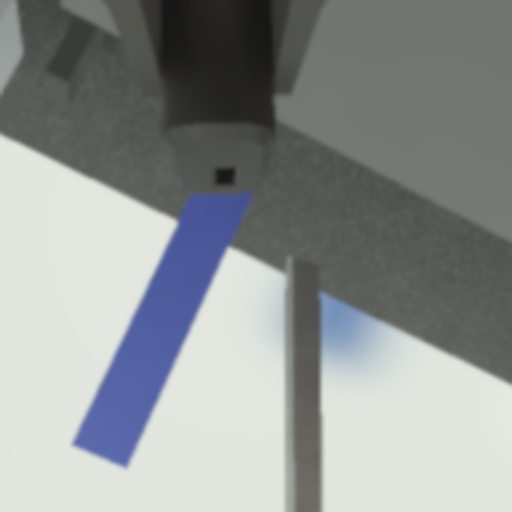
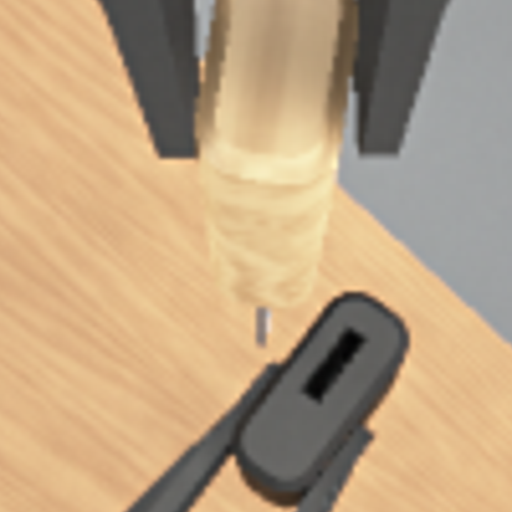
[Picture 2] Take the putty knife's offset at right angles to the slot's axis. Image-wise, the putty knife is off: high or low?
High

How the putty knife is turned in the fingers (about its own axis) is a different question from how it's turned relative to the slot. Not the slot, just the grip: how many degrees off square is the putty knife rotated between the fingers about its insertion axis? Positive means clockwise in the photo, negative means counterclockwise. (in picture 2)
10°

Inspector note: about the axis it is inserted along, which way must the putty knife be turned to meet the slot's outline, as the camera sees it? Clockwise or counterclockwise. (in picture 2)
clockwise

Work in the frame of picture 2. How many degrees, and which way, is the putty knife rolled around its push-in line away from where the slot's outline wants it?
28° counterclockwise.

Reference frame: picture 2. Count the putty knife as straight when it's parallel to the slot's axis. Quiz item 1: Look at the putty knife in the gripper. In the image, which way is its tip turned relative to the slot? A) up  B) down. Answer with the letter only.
A

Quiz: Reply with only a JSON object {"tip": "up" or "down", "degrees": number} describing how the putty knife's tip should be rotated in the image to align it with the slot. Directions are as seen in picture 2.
{"tip": "down", "degrees": 2}

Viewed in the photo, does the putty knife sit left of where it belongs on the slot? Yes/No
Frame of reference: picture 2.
Yes

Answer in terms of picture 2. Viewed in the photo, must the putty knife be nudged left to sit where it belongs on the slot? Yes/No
No

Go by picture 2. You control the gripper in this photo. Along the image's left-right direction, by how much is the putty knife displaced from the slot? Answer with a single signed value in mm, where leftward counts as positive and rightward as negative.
+13 mm
